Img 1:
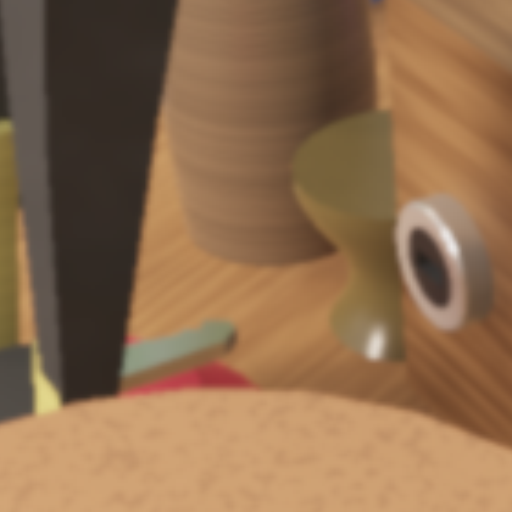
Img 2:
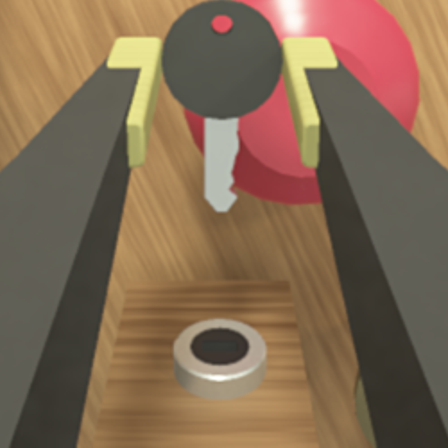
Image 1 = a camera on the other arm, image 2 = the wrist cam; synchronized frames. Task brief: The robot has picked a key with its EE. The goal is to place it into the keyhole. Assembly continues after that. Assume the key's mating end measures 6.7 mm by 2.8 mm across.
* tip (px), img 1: (234, 331)
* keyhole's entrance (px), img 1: (429, 267)
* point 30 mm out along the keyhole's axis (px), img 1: (246, 331)
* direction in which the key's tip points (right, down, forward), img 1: [0.88, -0.27, 0.40]
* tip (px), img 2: (221, 207)
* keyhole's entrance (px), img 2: (219, 346)
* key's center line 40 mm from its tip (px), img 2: (221, 15)
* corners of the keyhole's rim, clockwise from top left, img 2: (202, 341), (236, 341), (237, 351), (202, 351)
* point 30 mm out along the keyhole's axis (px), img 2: (219, 214)
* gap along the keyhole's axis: 31.8 mm
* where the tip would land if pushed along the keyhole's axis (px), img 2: (221, 347)
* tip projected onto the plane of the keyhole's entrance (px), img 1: (428, 263)
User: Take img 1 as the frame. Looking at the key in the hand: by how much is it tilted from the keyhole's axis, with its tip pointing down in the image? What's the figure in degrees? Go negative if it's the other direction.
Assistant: 0
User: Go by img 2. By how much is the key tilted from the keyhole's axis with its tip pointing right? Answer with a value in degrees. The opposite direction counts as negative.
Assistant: 0
